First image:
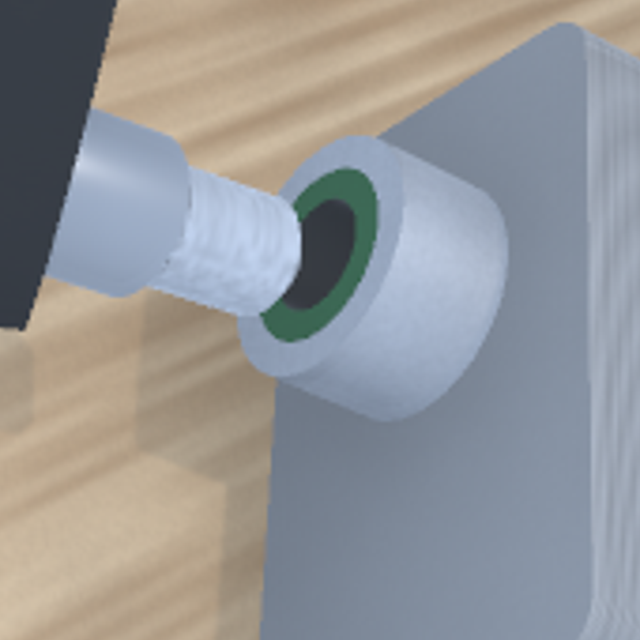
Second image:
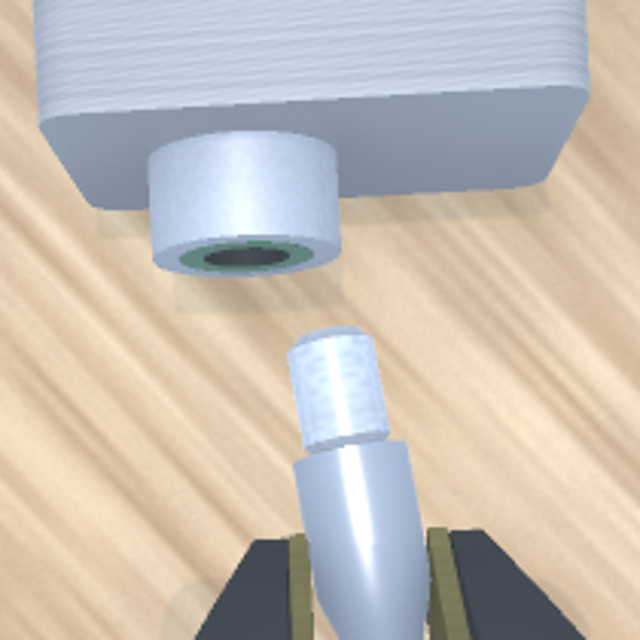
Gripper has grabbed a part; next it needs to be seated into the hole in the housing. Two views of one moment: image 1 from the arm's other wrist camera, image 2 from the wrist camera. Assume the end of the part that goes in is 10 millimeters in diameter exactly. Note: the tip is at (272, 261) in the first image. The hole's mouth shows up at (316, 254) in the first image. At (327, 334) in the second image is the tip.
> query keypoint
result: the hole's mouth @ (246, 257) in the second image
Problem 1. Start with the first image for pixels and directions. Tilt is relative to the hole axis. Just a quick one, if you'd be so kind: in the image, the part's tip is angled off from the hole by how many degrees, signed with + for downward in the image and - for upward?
-4°
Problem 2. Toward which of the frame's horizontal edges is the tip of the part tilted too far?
Toward the top edge
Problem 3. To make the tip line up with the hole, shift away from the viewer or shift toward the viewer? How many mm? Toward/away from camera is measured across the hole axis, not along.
12.5 mm away
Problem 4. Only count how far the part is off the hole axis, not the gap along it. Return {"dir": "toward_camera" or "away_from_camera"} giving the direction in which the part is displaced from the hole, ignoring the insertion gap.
{"dir": "toward_camera"}
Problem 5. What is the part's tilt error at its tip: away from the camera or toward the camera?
The tip is off by 7° away from the camera.
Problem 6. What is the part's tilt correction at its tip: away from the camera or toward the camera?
The tip needs 7° toward the camera.
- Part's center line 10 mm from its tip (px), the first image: (175, 228)
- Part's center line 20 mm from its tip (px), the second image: (359, 505)
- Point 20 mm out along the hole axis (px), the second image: (254, 423)
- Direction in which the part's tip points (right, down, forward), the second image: [-0.18, -0.98, 0.03]
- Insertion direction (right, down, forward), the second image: [-0.05, -1.00, -0.02]
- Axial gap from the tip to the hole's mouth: 11.2 mm
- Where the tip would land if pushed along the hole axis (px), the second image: (322, 236)
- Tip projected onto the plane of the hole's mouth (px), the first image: (379, 309)
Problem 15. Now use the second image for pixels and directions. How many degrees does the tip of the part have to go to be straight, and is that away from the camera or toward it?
3°, toward the camera
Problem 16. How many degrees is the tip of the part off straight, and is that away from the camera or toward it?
3°, away from the camera
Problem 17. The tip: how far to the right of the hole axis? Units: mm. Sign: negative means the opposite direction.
9.0
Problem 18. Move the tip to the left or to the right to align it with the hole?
Left
